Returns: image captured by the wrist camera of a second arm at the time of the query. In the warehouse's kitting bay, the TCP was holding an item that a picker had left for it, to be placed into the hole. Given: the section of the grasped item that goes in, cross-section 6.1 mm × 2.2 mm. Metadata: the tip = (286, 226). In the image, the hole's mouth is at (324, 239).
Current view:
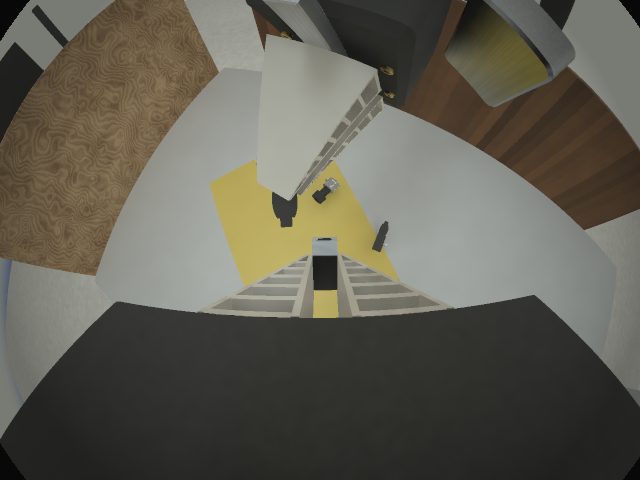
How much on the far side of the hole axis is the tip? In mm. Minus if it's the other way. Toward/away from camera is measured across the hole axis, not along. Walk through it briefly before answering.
Tip at (286, 226), hole at (324, 239)
Gap along the axis ≈ 1.3 mm
Pushed straight in, it lands at (286, 228)
Its miss has a component of 12.0 px farther from the camera
Scale that way ≈ 0.62 px/mm
Offset = 12.0 / 0.62 = 19.4 mm
=> 19.4
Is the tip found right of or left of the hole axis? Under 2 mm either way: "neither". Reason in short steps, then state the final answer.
Tip at (286, 226), hole at (324, 239)
Gap along the axis ≈ 1.3 mm
Pushed straight in, it lands at (286, 228)
Its miss has a component of 37.1 px left
Scale that way ≈ 2.12 px/mm
Offset = 37.1 / 2.12 = 17.5 mm
=> Left
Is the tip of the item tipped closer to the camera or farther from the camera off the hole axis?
Farther
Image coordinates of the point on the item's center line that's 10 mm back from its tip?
(285, 207)
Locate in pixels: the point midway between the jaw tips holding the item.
(280, 188)
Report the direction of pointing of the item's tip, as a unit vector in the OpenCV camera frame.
[0.01, 0.90, 0.44]
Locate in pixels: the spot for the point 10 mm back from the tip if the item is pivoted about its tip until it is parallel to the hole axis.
(285, 207)
